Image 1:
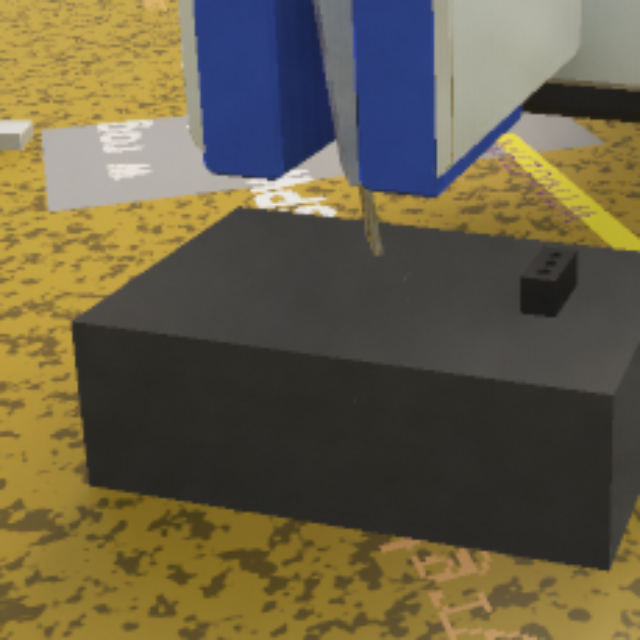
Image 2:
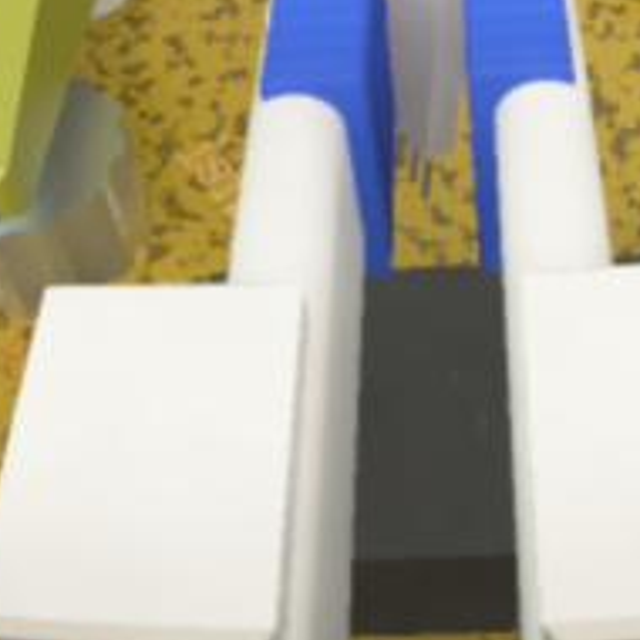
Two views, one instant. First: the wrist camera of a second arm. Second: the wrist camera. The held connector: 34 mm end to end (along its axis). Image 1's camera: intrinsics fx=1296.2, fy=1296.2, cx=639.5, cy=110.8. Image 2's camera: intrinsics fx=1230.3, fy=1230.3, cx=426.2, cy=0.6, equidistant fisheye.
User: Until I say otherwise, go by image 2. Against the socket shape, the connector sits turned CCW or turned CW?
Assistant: CCW
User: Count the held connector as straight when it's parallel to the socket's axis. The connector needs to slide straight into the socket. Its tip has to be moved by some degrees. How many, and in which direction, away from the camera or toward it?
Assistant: 3 degrees, toward the camera.
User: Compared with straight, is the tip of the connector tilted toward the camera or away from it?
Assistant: The tip is tilted 3° away from the camera.
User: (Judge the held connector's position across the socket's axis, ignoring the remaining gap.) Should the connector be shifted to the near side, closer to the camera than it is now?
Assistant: Yes
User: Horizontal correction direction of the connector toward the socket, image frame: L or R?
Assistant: L
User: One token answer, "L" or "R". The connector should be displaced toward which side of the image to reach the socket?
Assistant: L
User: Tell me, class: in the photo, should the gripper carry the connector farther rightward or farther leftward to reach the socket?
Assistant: It should carry it farther leftward.
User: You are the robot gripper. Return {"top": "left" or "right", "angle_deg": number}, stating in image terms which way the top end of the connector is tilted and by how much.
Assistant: {"top": "right", "angle_deg": 8}
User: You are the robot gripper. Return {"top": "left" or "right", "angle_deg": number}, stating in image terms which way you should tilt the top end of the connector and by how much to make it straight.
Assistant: {"top": "left", "angle_deg": 8}
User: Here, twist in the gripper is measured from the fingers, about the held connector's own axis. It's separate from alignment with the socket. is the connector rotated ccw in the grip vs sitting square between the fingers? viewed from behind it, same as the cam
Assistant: yes
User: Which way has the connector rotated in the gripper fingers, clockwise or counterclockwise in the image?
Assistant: Counterclockwise
